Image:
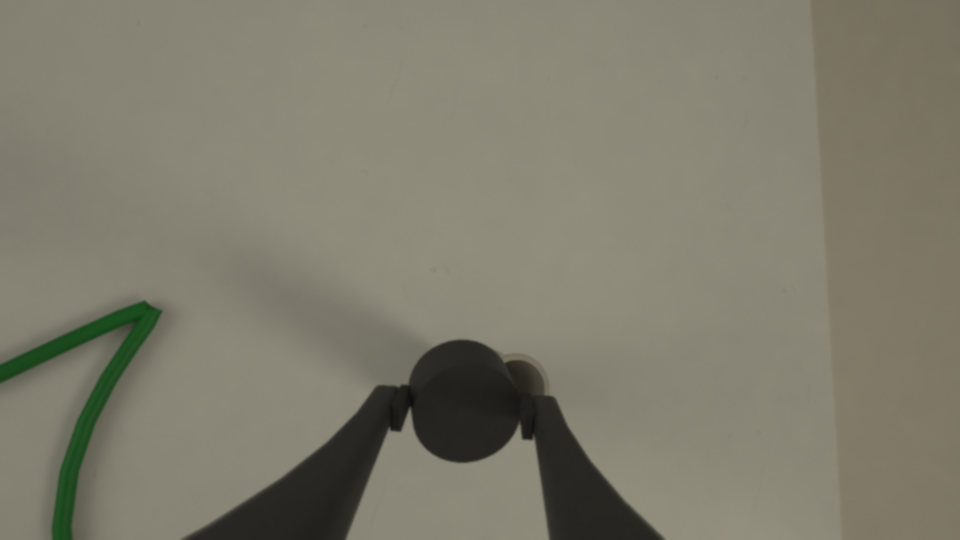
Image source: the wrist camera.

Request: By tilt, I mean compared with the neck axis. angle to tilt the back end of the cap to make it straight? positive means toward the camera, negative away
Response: -4°
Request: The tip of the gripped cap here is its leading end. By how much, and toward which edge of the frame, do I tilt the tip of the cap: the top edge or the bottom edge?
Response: 26° toward the bottom edge
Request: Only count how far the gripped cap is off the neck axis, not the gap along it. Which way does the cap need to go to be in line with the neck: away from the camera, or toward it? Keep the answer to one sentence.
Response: It needs to go away from the camera.
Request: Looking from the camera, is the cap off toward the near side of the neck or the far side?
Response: Near side
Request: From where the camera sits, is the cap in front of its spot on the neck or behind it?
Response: in front
